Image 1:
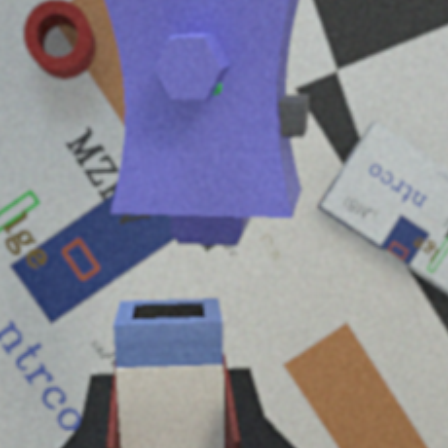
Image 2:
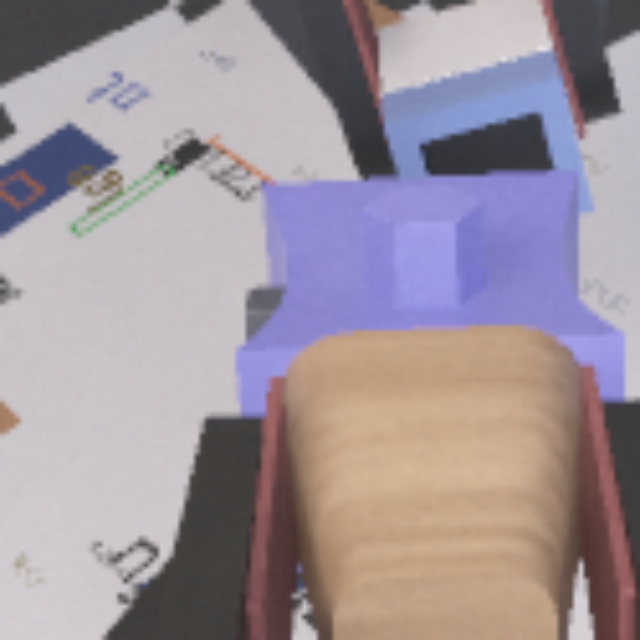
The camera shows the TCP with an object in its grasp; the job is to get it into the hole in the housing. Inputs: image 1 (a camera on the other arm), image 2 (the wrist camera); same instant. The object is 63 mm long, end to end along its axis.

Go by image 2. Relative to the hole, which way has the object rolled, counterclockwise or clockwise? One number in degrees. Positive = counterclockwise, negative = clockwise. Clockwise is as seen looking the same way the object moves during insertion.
-13

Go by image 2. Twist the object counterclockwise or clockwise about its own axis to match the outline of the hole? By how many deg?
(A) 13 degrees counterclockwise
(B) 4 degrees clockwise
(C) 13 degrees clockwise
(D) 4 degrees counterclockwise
A

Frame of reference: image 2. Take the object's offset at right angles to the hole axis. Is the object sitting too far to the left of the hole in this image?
Yes

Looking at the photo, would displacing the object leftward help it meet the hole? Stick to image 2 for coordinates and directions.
No

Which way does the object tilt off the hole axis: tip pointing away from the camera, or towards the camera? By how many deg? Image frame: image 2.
6 degrees away

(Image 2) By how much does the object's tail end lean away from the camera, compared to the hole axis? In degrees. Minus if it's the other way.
-6

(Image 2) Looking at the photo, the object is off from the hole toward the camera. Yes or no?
No

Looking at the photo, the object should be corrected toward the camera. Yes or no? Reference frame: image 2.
Yes
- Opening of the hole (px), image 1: (168, 310)
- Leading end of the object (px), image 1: (211, 238)
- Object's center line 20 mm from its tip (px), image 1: (209, 104)
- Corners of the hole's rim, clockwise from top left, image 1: (134, 304), (203, 302), (205, 317), (131, 319)
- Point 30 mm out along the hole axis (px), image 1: (161, 115)
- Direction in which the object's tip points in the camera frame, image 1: [0.03, 0.90, 0.43]
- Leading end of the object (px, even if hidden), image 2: (423, 249)
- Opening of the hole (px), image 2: (490, 168)
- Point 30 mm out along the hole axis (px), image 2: (518, 333)
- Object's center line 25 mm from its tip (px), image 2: (430, 373)
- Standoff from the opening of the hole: 11 mm
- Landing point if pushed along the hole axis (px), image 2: (417, 191)
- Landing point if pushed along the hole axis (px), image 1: (212, 309)

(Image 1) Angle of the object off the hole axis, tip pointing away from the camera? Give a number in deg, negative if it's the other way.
6

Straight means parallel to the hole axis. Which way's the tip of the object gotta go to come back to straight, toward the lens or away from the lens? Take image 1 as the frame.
Toward

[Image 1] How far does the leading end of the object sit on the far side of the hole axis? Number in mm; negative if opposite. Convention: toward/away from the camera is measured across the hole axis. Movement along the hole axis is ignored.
0
